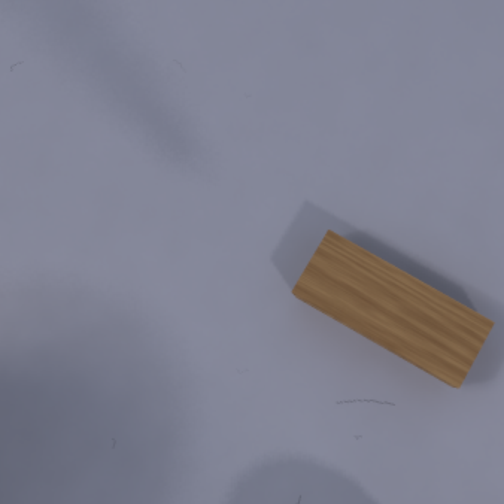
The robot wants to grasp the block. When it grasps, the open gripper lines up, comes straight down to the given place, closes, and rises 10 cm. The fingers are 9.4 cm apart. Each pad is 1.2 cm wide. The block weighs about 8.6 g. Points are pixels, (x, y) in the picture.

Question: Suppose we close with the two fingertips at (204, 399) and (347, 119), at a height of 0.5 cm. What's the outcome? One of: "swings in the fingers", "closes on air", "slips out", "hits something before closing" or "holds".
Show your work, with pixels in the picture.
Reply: Way in: clear.
Between the pads: nothing. They close 0.3 cm to the side of it.
Answer: closes on air
